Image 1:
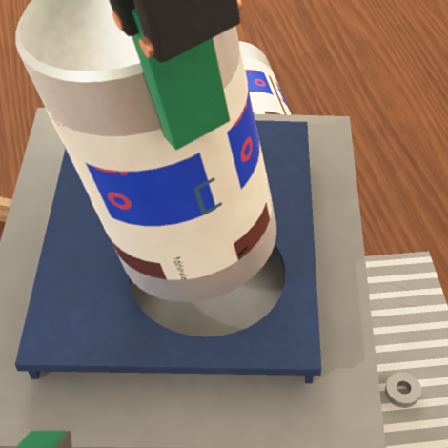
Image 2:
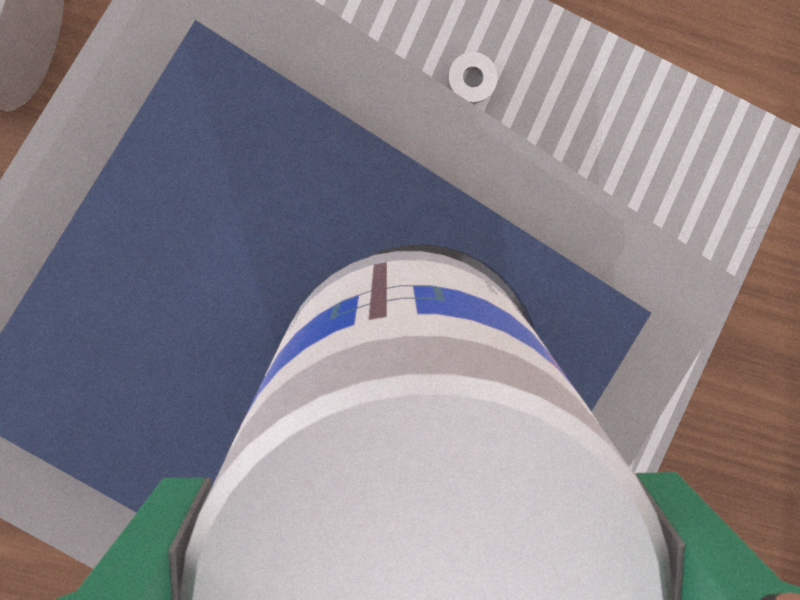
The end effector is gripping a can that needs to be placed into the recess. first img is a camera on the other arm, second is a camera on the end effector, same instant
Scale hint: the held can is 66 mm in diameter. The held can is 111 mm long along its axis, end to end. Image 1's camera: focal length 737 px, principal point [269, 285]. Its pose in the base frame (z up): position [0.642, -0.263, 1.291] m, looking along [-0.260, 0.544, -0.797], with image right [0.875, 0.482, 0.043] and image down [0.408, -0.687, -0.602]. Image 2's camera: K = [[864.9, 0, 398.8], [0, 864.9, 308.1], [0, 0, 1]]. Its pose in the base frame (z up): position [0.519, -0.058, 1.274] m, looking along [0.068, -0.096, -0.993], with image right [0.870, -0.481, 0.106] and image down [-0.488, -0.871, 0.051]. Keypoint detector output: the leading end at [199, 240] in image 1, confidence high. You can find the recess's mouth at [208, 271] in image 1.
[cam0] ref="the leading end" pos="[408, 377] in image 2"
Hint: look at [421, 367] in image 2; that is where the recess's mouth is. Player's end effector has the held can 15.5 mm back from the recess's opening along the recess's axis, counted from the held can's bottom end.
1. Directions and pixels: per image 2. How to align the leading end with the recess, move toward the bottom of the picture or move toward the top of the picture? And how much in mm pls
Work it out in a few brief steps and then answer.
Leading end at [408, 377], recess at [421, 367]
Gap along the axis ≈ 15.5 mm
Pushed straight in, it lands at [401, 369]
Its miss has a component of 2.4 px toward the bottom of the picture
Scale that way ≈ 3.62 px/mm
Offset = 2.4 / 3.62 = 0.7 mm
Answer: up, 0.7 mm
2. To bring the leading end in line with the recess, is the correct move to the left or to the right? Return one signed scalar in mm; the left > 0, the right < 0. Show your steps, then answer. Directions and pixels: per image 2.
Leading end at [408, 377], recess at [421, 367]
Gap along the axis ≈ 15.5 mm
Pushed straight in, it lands at [401, 369]
Its miss has a component of 19.6 px to the left
Scale that way ≈ 3.61 px/mm
Offset = 19.6 / 3.61 = 5.4 mm
Answer: -5.4
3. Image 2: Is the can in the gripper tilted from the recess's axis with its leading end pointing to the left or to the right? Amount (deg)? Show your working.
Leading end at [408, 377]
50 mm back along its center line: [414, 448]
If it were straight, that would be at [437, 409]
The difference has a component of 22.5 px to the left
At about 4.96 px/mm, that's 22.5 / 4.96 = 4.5 mm
Its tail end leans asin(4.5 / 50) = 5° that way, so its leading end points to the right
Answer: right, 5°
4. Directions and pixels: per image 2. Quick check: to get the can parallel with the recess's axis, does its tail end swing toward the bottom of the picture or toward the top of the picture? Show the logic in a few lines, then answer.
Leading end at [408, 377]
50 mm back along its center line: [414, 448]
If it were straight, that would be at [437, 409]
The difference has a component of 39.8 px toward the bottom of the picture
At about 4.96 px/mm, that's 39.8 / 4.96 = 8.0 mm
Its tail end leans asin(8.0 / 50) = 9° that way, so its leading end points toward the top of the picture
Answer: up
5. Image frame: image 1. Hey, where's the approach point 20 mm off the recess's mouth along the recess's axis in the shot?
[206, 241]
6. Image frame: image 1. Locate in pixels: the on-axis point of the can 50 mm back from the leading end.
[169, 153]
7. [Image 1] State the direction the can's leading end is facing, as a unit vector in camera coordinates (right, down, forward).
[0.14, 0.59, 0.80]
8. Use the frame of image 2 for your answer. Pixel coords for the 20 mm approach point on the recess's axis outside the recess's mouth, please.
[431, 376]
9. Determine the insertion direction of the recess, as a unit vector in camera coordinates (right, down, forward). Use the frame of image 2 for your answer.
[-0.11, -0.05, 0.99]
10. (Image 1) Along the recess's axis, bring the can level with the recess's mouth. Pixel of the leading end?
[200, 263]
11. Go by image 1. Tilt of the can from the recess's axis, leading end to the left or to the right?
right
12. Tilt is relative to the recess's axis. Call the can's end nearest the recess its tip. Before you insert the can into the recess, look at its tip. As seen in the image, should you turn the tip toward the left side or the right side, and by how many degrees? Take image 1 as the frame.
The left side, 11 degrees
